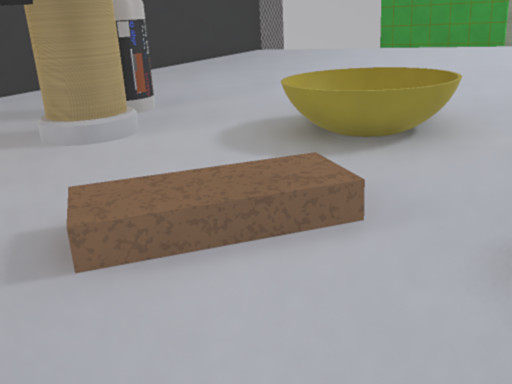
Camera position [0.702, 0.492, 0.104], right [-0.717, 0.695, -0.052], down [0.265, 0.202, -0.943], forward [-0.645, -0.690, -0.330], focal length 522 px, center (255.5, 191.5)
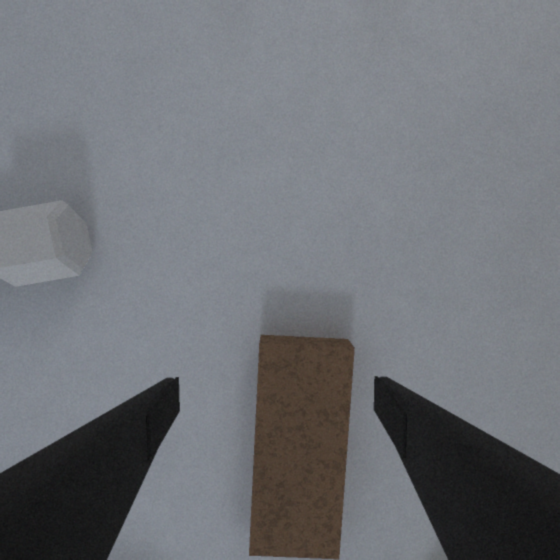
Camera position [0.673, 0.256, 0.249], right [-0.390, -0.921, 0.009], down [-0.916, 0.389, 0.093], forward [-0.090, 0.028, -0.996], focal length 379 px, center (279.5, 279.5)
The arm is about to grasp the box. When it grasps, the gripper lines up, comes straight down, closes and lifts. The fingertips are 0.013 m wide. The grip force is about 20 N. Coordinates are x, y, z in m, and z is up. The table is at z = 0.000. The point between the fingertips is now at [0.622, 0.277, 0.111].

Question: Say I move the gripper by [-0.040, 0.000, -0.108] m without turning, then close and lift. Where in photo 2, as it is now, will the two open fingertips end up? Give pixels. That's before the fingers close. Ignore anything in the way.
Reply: [245, 383] and [354, 383]

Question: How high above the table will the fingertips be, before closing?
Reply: 0.003 m

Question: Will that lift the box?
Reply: Yes
